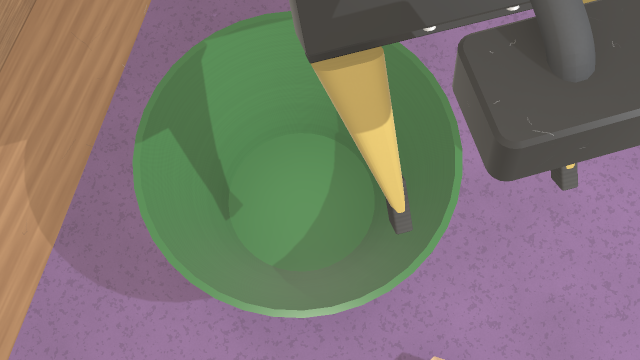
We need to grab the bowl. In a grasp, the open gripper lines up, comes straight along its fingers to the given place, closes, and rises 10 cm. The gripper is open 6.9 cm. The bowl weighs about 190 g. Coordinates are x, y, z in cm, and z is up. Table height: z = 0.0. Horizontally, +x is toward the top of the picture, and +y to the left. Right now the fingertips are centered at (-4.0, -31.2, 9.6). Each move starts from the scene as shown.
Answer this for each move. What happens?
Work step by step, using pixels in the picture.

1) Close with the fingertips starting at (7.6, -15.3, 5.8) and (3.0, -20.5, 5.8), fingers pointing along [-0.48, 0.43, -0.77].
Open fingertips: (159, 21) and (254, 98)
Their height above the table: 5.8 cm
Way in: clear.
The fingers overlap it by 2.2 cm from their tips.
Width at the pads: 1.3 cm
Once gripped, the pads press on it about 25° from head-on.
Weight: about 190 g
Center of mass: (300, 183)
That's more twist than the pads can resist.
Answer: It swings in the fingers, since they grip too far from its center of mass.

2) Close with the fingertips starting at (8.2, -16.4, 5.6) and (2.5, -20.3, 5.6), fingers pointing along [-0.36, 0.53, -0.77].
Open fingertips: (181, 13) and (251, 110)
Their height above the table: 5.6 cm
Way in: clear.
The fingers overlap it by 2.4 cm from their tips.
Width at the pads: 1.3 cm
Once gripped, the pads press on it about 15° from head-on.
Weight: about 190 g
Center of mass: (300, 183)
That's more twist than the pads can resist.
Answer: It swings in the fingers, since they grip too far from its center of mass.
